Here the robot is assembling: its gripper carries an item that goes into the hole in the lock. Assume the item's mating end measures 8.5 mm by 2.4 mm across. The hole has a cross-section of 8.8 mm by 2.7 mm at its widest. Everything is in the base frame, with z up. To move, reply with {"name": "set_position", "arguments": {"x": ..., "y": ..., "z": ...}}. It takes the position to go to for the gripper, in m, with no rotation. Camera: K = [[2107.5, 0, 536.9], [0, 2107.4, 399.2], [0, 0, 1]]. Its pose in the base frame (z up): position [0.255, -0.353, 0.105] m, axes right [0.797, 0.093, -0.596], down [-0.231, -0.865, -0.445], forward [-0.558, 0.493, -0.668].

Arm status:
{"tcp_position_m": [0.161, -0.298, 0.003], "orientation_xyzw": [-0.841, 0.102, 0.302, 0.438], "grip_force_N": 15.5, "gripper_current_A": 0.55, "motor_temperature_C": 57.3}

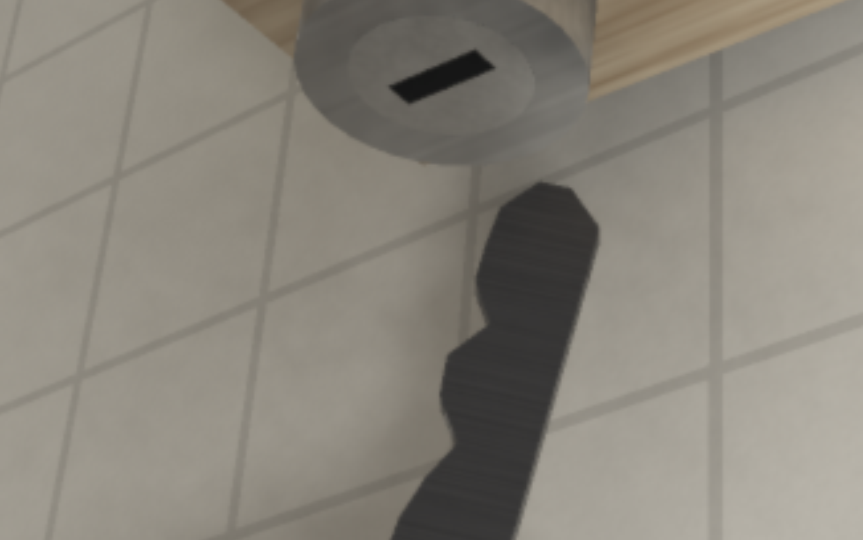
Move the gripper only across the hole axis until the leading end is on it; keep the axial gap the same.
{"name": "set_position", "arguments": {"x": 0.156, "y": -0.298, "z": 0.013}}
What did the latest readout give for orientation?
[-0.841, 0.102, 0.302, 0.438]
